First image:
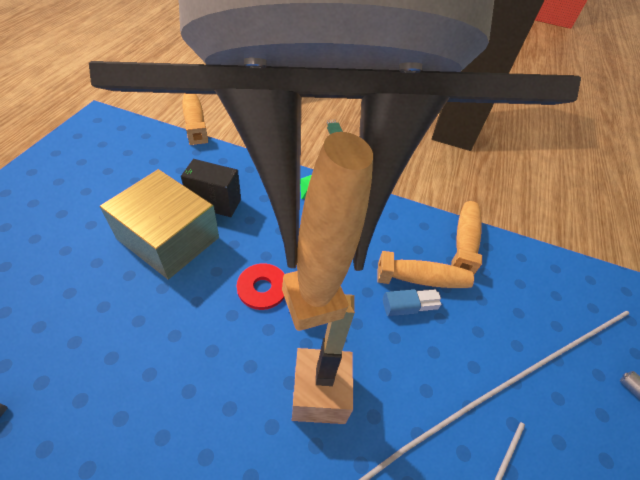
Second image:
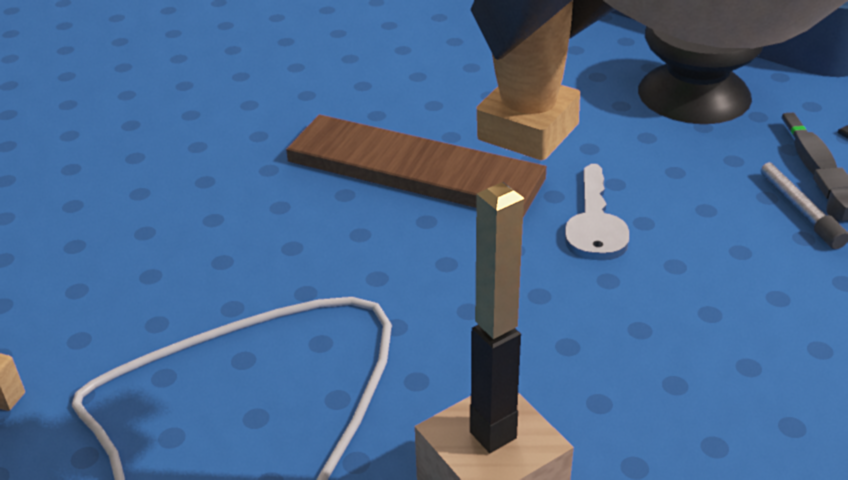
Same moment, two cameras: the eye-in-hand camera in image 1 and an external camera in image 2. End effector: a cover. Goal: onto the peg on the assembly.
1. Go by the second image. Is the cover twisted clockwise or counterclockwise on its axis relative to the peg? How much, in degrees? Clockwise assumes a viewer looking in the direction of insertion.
22° counterclockwise

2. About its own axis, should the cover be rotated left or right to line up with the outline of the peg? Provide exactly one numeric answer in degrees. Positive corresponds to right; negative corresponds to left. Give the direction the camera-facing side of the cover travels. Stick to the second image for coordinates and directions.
-22

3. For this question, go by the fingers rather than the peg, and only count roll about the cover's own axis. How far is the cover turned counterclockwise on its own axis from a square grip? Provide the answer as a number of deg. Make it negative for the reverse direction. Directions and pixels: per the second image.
22

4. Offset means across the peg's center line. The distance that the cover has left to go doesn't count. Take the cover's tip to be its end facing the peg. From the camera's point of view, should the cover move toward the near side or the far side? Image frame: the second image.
Toward the near side.

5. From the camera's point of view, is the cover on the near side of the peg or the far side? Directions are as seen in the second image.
The far side.
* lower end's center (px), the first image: (312, 302)
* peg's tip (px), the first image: (345, 300)
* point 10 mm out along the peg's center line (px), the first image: (349, 286)
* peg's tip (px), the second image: (500, 189)
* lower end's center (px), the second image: (528, 130)
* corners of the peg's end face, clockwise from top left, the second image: (487, 188), (502, 182), (513, 191), (498, 197)
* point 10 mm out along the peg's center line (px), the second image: (501, 151)
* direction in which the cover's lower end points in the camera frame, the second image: [0.06, 0.75, 0.65]
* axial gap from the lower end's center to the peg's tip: 7.4 mm
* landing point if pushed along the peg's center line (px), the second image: (526, 158)
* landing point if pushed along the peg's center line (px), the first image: (311, 312)
